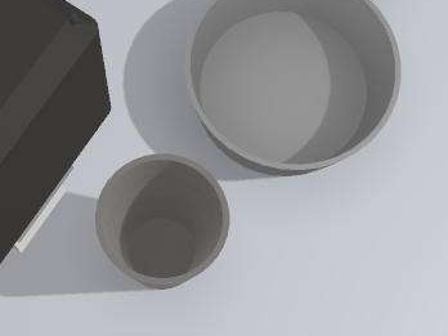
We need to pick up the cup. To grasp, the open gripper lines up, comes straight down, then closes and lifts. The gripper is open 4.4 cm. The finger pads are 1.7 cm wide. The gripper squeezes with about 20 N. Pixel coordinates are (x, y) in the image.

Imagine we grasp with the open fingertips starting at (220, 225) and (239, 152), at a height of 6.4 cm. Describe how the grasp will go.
A finger hits the cup on the way in.
